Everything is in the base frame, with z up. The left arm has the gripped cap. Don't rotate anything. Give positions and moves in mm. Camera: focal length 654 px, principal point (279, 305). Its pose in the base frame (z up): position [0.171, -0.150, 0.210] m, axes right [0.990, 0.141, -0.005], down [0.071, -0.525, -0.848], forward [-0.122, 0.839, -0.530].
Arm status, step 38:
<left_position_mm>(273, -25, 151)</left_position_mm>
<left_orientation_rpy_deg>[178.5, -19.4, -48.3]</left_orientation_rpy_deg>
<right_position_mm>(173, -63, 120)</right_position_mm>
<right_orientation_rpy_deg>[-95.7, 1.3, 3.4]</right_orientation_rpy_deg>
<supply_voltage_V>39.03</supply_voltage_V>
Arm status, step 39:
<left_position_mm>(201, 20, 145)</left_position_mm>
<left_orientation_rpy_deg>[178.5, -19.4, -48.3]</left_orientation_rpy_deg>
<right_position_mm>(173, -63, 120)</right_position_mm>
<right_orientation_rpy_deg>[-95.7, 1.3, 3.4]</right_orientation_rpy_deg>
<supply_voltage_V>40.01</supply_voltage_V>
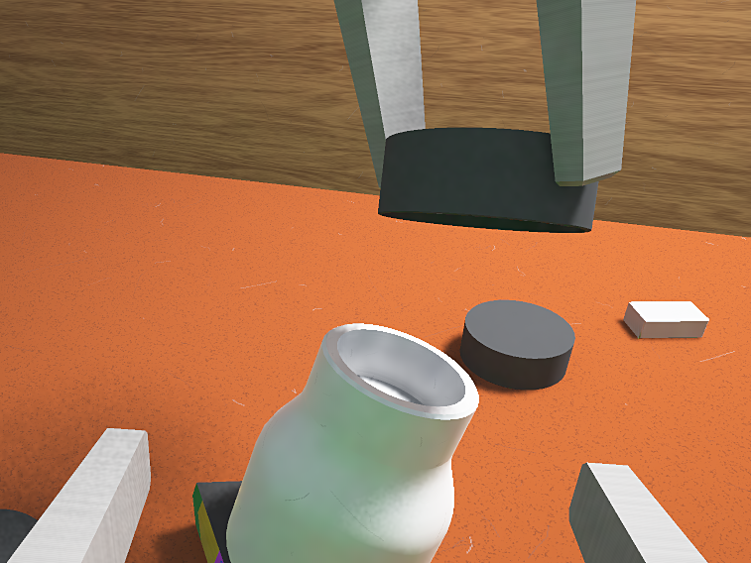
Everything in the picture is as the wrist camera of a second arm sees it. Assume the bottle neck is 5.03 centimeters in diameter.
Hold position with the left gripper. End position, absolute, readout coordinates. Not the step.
(201, 20, 145)

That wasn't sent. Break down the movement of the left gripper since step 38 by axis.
(-72, 45, -6)
